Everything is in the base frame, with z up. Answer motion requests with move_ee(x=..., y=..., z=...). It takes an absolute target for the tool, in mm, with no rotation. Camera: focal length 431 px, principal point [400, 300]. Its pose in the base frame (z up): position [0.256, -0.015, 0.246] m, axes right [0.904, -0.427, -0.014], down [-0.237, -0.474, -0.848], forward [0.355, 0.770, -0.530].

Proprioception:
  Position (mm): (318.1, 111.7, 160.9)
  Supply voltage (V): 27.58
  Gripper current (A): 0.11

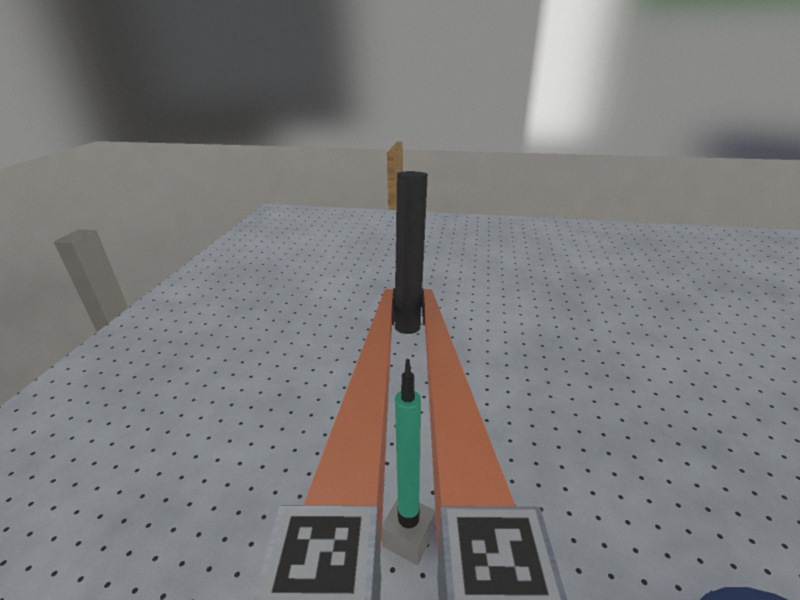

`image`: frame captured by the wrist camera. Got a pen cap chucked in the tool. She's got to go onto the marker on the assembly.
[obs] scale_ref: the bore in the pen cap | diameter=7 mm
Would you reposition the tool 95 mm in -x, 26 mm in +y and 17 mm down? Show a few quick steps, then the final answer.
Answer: Now at (318.1, 111.7, 160.9)
Move by (-95.0, 26.0, -17.0)
x: 318.1 - 95.0 = 223.1
y: 111.7 + 26.0 = 137.7
z: 160.9 - 17.0 = 143.9
=> move_ee(x=223.1, y=137.7, z=143.9)
